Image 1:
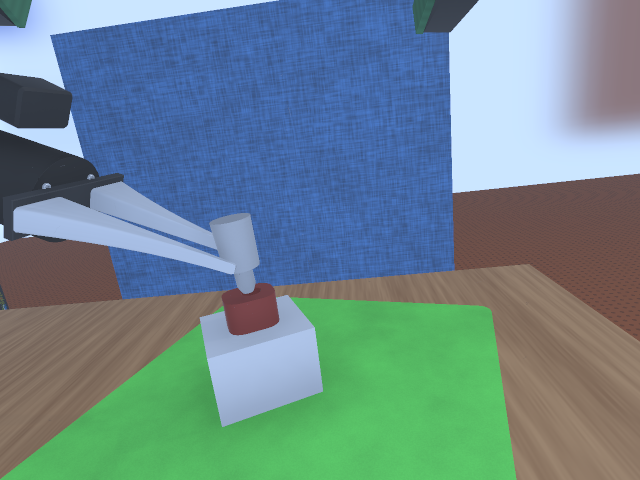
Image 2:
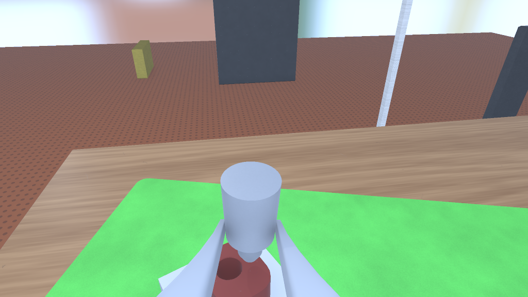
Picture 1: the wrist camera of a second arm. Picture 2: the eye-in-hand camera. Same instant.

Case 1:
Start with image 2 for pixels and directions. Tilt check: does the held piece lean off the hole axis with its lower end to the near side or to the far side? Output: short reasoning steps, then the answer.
Lower end at (249, 256)
30 mm back along its center line: (250, 210)
If it were straight, that would be at (248, 207)
The difference has a component of 2.8 px to the near side
At about 1.59 px/mm, that's 2.8 / 1.59 = 1.8 mm
Its top leans asin(1.8 / 30) = 3° that way, so its lower end points to the far side
Answer: Far side
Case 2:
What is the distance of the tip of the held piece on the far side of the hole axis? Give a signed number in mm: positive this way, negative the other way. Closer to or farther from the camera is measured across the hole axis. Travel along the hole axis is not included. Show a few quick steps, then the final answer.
Image 2: lower end at (249, 256), hole at (228, 267)
Image 1: lower end at (248, 291), hole at (250, 291)
Let g be the gap along the axis, d the offset away from image 2's camera, and s the offset to the right in image 2
s ≈ 10.2 mm
In image 2 it looks 3.9 mm out along the axis: 0.63 g + 0.78 d - 0.04 s = 3.9
In image 1 it looks 0.3 mm out along the axis: 0.93 g - 0.12 d - 0.34 s = 0.3
Solving: g = 4.3 mm, d = 2.0 mm
Answer: 2.0
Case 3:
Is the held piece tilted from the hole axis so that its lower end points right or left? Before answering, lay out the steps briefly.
Lower end at (249, 256)
30 mm back along its center line: (250, 210)
If it were straight, that would be at (248, 207)
The difference has a component of 1.9 px right
At about 2.36 px/mm, that's 1.9 / 2.36 = 0.8 mm
Its top leans asin(0.8 / 30) = 2° that way, so its lower end points left
Answer: Left
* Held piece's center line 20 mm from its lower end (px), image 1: (240, 261)
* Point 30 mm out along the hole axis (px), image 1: (243, 247)
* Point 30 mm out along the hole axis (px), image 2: (225, 220)
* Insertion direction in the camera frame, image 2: [0.00, 0.86, 0.50]
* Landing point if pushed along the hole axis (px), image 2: (250, 262)
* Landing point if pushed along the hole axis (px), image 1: (249, 297)
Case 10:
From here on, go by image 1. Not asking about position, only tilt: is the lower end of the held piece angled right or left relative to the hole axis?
Right
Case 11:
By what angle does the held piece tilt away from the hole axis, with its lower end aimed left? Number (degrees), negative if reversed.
-4
